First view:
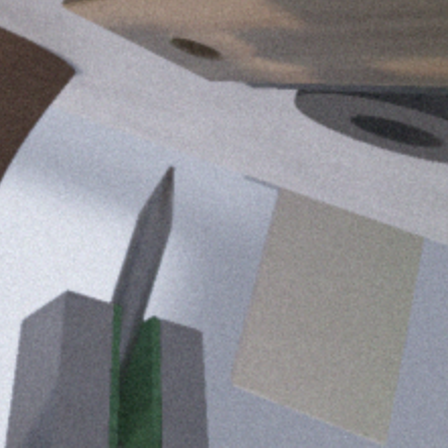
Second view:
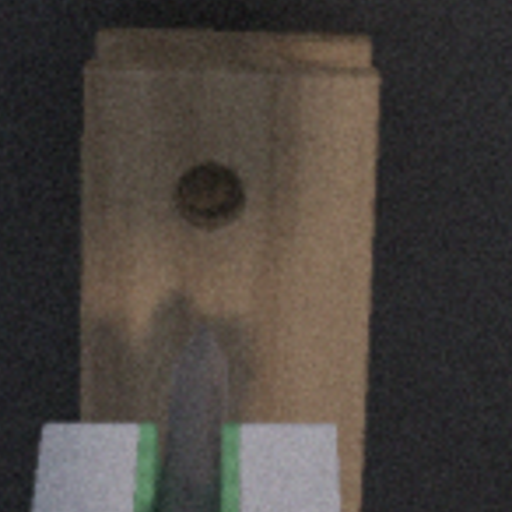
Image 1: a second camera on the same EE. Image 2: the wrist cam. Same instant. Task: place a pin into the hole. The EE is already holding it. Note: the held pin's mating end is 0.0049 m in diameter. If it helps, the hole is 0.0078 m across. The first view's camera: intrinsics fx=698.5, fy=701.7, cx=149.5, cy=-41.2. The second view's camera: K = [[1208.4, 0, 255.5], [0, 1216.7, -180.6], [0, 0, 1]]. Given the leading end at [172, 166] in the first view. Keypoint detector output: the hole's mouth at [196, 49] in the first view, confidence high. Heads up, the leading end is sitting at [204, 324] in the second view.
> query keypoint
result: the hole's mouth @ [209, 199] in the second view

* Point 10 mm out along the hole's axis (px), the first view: [176, 111]
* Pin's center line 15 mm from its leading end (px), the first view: [137, 276]
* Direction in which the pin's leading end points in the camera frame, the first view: [0.32, -0.88, 0.34]
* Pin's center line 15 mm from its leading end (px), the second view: [196, 424]
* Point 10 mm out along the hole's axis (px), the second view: [205, 243]
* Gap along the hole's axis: 18.0 mm
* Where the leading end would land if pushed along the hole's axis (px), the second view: [211, 234]
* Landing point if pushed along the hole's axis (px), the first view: [210, 47]
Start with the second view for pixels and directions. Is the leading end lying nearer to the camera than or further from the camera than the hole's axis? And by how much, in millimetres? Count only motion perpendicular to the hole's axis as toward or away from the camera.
4.0 mm further
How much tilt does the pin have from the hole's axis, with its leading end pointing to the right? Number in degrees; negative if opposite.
0
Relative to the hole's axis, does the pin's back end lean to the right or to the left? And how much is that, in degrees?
0°
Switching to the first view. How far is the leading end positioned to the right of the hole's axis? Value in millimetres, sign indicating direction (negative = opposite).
1.9
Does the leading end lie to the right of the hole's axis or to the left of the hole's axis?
Right
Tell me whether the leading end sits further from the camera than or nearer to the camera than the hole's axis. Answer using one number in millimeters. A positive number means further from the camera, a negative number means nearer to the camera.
-3.5
